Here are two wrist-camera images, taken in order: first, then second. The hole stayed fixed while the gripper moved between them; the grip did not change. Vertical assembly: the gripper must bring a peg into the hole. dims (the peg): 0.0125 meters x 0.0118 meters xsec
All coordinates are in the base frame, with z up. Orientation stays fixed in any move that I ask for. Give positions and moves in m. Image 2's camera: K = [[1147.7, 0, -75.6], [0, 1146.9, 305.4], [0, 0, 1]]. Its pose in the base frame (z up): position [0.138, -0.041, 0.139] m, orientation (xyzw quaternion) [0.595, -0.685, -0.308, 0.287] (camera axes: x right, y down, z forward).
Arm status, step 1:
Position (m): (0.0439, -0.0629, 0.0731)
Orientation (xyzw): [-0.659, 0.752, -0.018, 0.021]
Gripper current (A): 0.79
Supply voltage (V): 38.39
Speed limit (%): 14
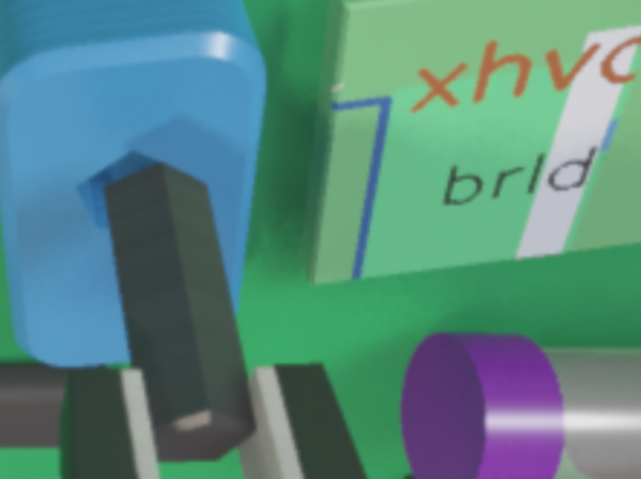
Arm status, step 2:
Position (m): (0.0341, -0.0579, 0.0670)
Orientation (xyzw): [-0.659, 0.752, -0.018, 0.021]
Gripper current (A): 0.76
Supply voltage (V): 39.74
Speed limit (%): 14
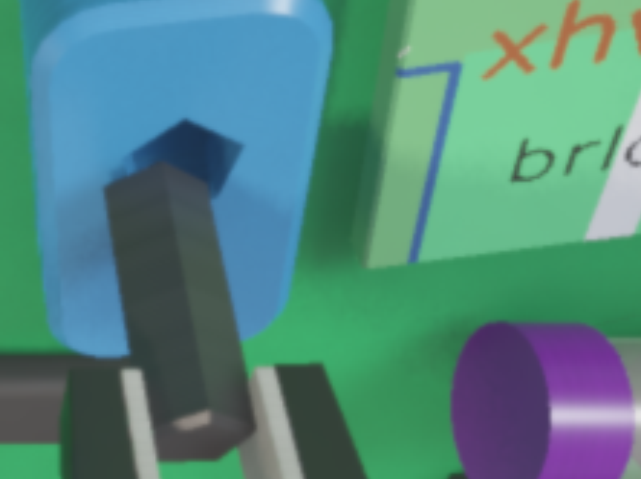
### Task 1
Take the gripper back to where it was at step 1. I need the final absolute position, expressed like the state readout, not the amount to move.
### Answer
(0.0439, -0.0629, 0.0731)
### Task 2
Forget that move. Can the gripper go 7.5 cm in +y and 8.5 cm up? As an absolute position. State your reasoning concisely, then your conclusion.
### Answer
Now at (0.0341, -0.0579, 0.0670)
Move by (0.0000, 0.0750, 0.0850)
x: 0.0341 + 0.0000 = 0.0341
y: -0.0579 + 0.0750 = 0.0171
z: 0.0670 + 0.0850 = 0.1520
=> (0.0341, 0.0171, 0.1520)
